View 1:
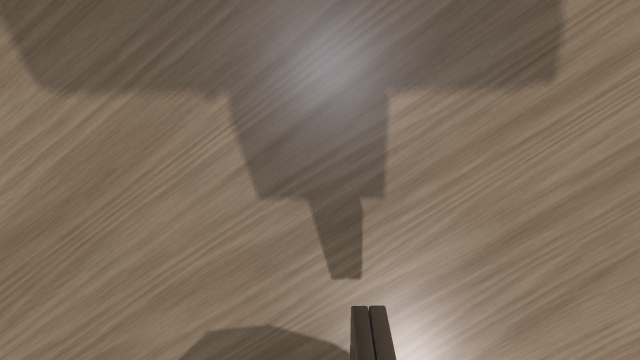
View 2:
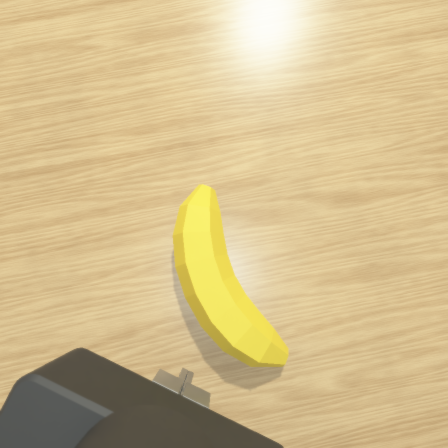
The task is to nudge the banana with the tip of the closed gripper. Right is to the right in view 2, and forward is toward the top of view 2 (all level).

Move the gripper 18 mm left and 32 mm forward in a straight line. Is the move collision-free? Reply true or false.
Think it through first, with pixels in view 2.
Path of the gripper's tip: (181, 385) to (153, 329)
Height above the table: 15 mm to 15 mm
Nothing is in the way.
Answer: true
